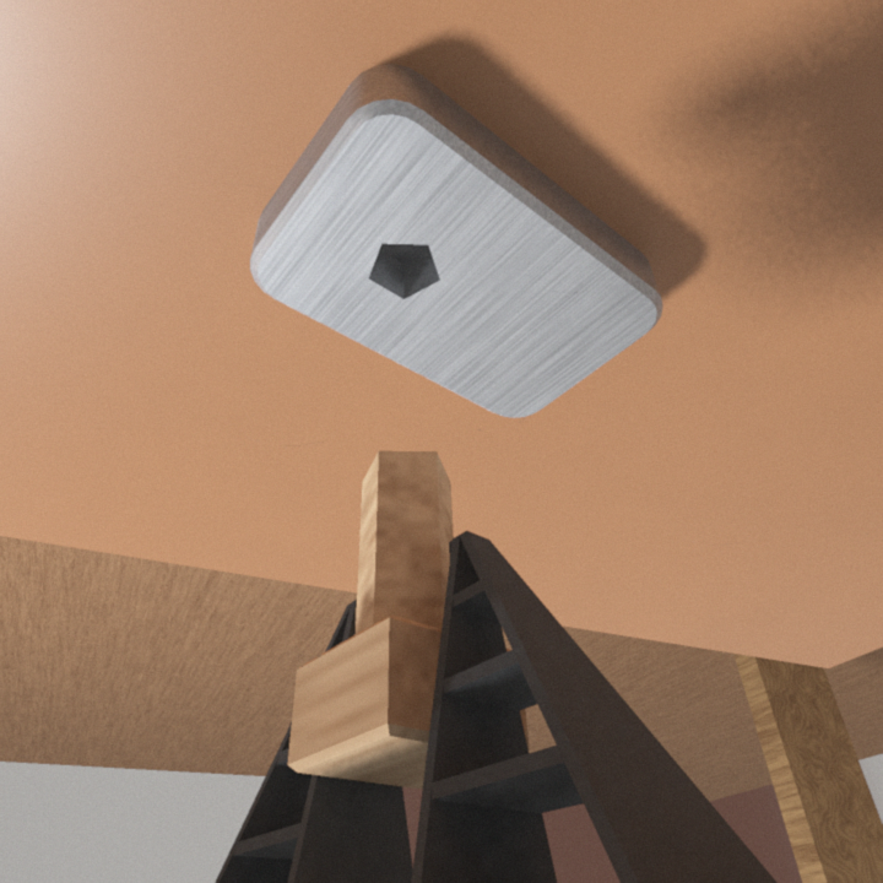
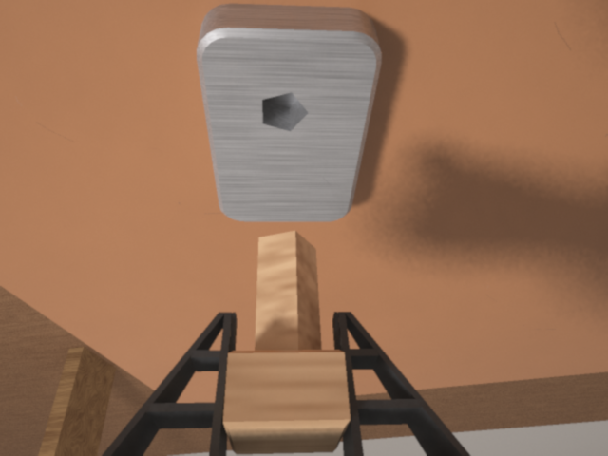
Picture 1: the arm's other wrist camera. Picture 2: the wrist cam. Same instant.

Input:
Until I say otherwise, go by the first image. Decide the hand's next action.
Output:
It's lined up and straight, so push it straight in.
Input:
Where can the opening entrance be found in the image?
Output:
(404, 270)
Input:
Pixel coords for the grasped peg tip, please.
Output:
(407, 474)
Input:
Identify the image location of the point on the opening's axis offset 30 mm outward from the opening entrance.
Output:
(405, 369)
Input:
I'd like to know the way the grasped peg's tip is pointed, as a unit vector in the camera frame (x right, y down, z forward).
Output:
[-0.03, -0.79, 0.61]
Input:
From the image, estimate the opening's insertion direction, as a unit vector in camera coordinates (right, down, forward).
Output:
[-0.04, -0.79, 0.61]
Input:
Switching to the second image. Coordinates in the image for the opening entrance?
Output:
(283, 112)
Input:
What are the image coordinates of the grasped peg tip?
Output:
(284, 248)
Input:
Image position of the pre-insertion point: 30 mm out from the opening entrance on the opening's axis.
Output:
(283, 178)
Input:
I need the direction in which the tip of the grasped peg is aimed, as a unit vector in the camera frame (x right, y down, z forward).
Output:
[-0.03, -0.79, 0.61]
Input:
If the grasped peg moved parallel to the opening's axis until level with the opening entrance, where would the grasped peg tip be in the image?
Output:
(283, 112)
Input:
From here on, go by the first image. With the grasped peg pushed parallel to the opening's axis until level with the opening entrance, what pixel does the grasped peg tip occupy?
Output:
(405, 269)
